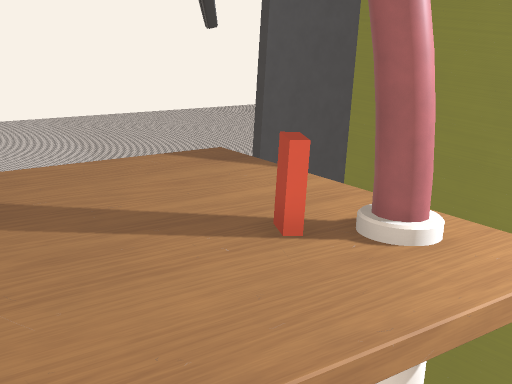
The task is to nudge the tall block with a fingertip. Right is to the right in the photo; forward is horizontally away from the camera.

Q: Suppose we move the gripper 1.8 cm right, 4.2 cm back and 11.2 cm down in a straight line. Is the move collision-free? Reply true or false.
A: true
